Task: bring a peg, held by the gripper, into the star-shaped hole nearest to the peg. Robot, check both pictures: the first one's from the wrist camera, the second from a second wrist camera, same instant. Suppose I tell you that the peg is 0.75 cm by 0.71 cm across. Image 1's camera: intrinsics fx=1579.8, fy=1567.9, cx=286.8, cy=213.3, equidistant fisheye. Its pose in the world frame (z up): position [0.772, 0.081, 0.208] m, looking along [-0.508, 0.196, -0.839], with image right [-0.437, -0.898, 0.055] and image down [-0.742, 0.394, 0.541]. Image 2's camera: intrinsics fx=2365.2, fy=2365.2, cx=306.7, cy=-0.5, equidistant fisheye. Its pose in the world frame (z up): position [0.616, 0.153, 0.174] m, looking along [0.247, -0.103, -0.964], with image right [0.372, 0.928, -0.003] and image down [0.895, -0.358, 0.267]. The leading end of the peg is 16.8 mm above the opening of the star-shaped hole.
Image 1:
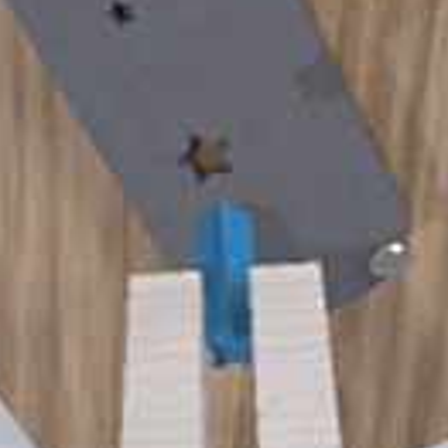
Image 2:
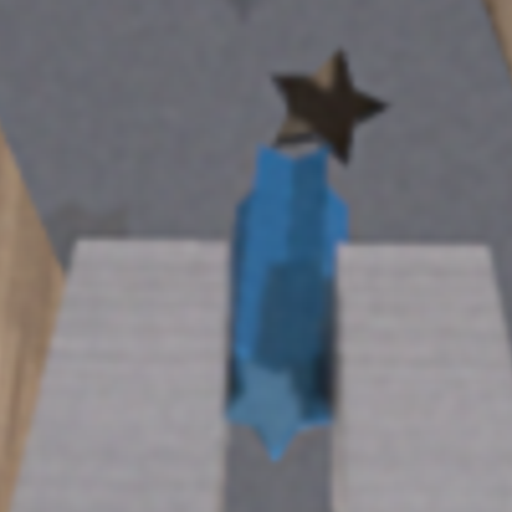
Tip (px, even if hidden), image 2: (293, 186)

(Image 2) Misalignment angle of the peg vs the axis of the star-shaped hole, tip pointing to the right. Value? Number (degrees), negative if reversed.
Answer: 1

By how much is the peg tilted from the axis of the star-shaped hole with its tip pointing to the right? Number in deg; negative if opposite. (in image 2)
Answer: 1
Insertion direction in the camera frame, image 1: [-0.05, -0.54, 0.84]
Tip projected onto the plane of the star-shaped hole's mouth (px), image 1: (219, 157)
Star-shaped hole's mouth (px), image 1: (205, 159)
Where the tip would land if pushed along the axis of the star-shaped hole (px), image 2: (295, 108)
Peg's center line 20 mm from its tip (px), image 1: (228, 300)

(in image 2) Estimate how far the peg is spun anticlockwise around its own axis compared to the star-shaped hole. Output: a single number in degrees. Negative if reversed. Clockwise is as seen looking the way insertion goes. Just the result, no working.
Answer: -22

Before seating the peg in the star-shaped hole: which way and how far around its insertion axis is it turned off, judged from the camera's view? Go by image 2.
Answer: clockwise 22°
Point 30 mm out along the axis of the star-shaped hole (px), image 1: (207, 276)
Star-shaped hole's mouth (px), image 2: (324, 108)

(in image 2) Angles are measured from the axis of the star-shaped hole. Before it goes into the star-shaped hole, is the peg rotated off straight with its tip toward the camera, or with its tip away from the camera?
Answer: It's rotated with its tip toward the camera.

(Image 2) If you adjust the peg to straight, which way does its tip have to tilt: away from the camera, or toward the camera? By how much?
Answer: Away from the camera, 2 degrees
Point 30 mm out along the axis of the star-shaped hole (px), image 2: (326, 261)
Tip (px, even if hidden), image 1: (221, 220)
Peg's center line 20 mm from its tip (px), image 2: (282, 315)
